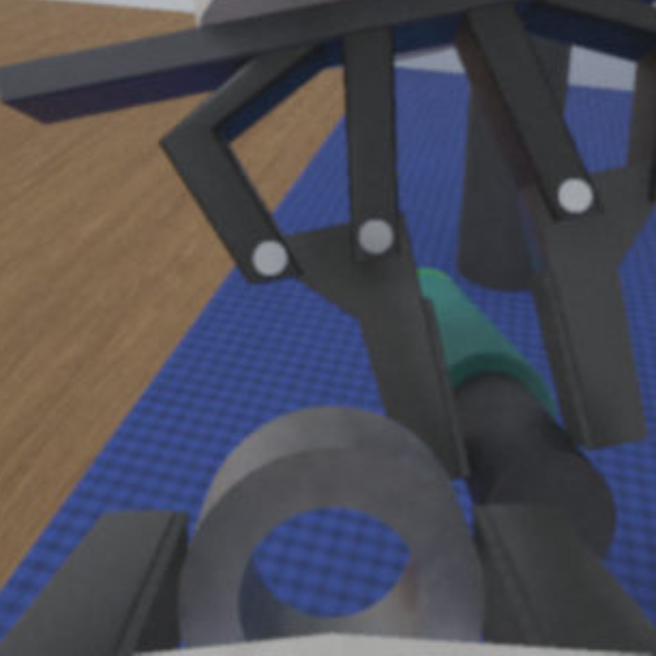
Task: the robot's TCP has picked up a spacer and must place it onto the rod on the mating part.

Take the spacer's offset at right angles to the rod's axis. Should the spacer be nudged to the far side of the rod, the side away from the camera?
Yes
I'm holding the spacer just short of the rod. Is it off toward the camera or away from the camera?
It's off toward the camera.
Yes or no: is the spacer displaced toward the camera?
Yes
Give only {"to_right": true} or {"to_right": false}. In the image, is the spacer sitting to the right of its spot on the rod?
{"to_right": false}
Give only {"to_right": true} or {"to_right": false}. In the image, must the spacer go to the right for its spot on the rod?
{"to_right": true}
